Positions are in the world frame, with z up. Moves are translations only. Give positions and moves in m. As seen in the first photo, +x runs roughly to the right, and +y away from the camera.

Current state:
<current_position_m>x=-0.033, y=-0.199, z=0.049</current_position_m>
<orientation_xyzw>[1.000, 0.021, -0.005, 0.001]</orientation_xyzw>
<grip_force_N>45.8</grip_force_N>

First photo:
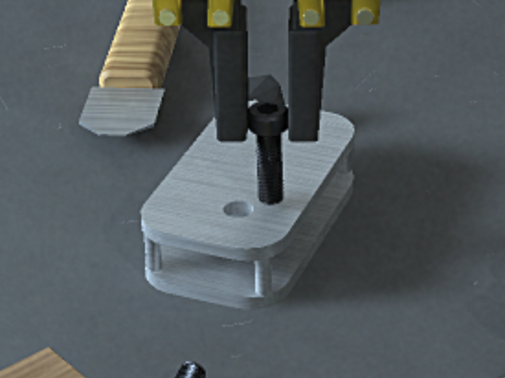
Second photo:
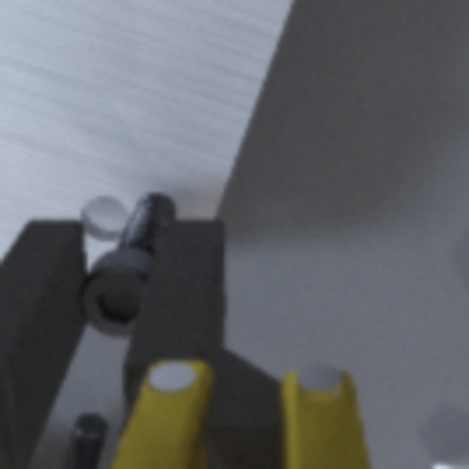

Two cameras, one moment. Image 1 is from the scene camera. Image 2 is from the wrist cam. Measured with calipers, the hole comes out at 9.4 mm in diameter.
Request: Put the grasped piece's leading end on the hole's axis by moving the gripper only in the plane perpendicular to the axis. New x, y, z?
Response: x=-0.043, y=-0.202, z=0.049

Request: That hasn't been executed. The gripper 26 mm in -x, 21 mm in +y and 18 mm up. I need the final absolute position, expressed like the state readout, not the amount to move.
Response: x=-0.059, y=-0.178, z=0.067
